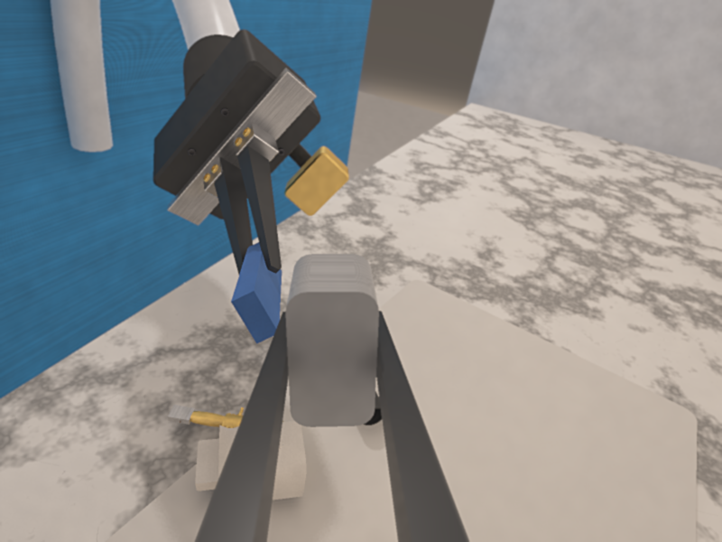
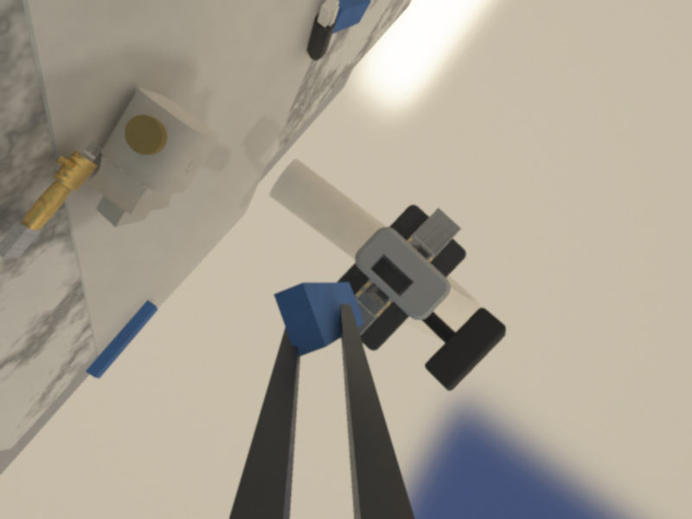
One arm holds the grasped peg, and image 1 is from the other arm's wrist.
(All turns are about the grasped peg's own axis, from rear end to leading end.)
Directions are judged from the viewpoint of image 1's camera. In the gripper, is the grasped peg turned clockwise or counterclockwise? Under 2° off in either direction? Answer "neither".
Clockwise
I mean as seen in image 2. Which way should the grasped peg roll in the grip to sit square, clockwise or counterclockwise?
Clockwise
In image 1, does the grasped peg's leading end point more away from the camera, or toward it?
Toward
